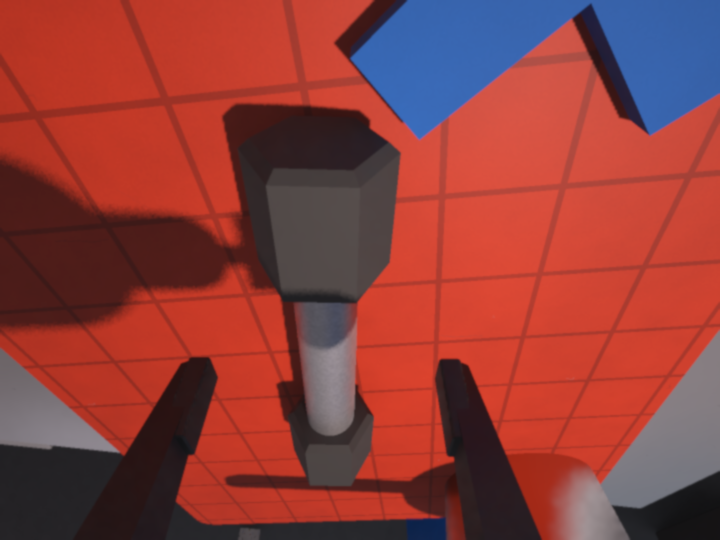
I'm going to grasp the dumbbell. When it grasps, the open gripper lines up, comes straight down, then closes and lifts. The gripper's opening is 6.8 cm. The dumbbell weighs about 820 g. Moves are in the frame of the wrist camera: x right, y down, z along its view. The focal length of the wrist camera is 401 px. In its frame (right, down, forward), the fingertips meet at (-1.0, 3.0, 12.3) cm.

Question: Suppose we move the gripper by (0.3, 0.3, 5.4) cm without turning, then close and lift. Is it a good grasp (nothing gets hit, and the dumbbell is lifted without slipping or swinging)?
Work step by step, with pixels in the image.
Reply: Open fingertips: (266, 345) and (420, 346)
Their height above the table: 1.5 cm
Way in: clear.
The fingers overlap it by 1.7 cm from their tips.
Width at the pads: 2.3 cm
Once gripped, the pads press on it head-on.
Weight: about 820 g
Center of mass: (328, 354), 0.1 cm horizontally from the middle of where it's gripped
The pads can hold that.
Answer: Yes

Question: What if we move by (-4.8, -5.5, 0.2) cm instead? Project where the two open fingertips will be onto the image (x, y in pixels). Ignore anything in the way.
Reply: (64, 188) and (282, 189)

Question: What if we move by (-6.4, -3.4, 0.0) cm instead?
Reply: (5, 255) and (226, 256)

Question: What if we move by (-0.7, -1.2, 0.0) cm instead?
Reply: (194, 327) and (415, 328)
